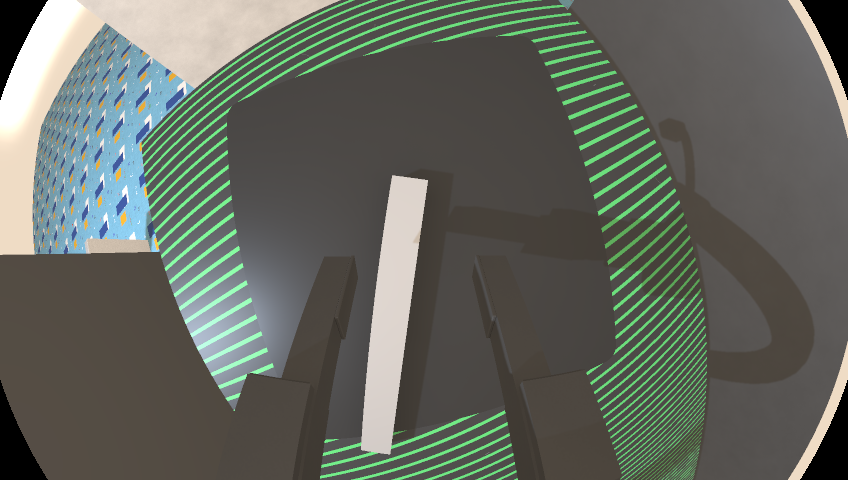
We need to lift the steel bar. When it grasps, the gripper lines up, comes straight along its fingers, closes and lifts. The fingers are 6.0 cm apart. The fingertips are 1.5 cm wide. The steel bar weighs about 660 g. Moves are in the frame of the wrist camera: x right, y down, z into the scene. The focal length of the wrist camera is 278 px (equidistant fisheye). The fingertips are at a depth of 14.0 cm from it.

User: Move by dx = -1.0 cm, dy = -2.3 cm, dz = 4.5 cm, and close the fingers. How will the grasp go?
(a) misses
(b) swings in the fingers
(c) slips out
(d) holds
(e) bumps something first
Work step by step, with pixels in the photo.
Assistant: Open fingertips: (358, 226) and (447, 225)
Their height above the table: 1.2 cm
Way in: clear.
The fingers overlap it by 1.1 cm from their tips.
Width at the pads: 2.6 cm
Once gripped, the pads press on it about 10° from head-on.
Weight: about 660 g
Center of mass: (389, 333)
That's more twist than the pads can resist.
Answer: b
